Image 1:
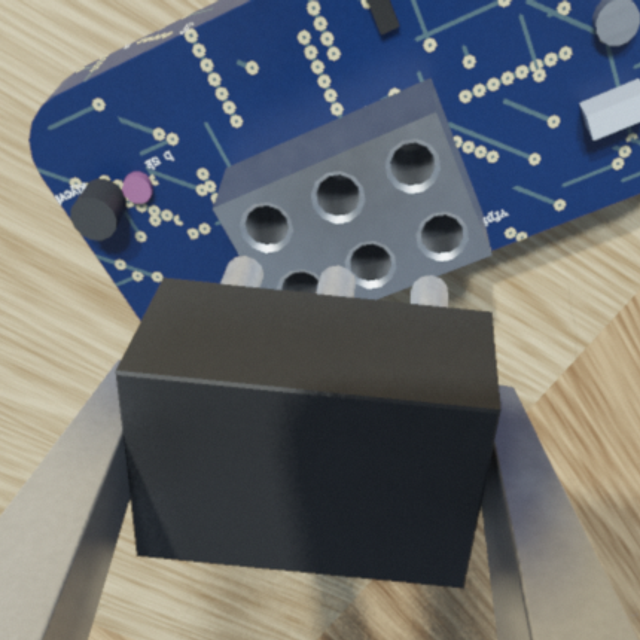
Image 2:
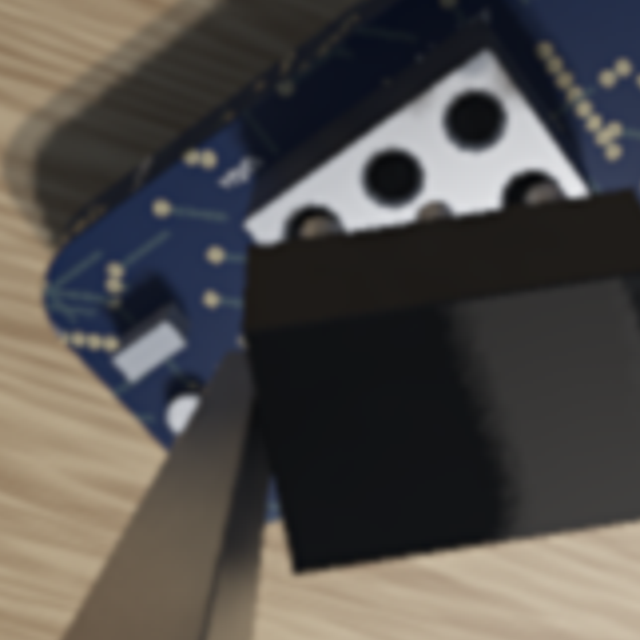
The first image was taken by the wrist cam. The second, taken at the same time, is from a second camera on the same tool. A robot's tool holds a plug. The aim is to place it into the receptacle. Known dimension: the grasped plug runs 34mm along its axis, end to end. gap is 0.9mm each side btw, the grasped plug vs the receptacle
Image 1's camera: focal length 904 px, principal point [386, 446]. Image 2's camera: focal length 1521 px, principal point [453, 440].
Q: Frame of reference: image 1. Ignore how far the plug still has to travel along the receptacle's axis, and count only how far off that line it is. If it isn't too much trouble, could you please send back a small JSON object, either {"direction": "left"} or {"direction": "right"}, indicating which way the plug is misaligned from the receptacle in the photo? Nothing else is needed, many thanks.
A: {"direction": "left"}
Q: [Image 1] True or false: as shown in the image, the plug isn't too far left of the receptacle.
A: False
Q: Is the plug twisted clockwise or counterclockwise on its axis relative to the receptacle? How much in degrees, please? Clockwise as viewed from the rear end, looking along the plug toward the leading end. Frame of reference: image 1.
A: Clockwise, 28 degrees
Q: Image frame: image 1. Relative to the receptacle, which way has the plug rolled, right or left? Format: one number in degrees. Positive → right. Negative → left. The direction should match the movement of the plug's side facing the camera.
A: +28
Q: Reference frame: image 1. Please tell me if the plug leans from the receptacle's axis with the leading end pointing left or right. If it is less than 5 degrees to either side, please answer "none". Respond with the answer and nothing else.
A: none
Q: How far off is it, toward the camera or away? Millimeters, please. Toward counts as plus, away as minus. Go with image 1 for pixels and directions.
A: -2.3 mm
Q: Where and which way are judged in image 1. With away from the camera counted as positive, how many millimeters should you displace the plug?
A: -2.3 mm
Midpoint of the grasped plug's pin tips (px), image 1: [335, 322]
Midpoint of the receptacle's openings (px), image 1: [354, 232]
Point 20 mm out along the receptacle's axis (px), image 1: [352, 296]
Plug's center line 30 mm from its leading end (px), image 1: [309, 463]
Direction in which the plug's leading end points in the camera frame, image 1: [0.05, -0.61, 0.79]
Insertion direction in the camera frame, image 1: [-0.01, -0.62, 0.78]
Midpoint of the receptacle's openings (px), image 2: [422, 216]
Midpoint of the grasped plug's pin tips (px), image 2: [442, 273]
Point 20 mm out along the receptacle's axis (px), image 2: [425, 283]
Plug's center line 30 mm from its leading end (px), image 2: [471, 405]
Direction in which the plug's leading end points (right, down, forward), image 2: [-0.09, -0.49, 0.87]
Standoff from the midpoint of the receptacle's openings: 23.2 mm
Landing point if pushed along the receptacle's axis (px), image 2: [436, 196]
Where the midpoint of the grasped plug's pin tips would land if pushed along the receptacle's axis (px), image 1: [340, 245]
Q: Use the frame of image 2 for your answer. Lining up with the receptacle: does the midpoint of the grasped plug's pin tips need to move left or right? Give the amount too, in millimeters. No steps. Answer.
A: Left, 1.9 mm
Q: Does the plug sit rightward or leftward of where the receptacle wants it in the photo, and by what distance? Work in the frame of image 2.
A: Rightward, 1.9 mm
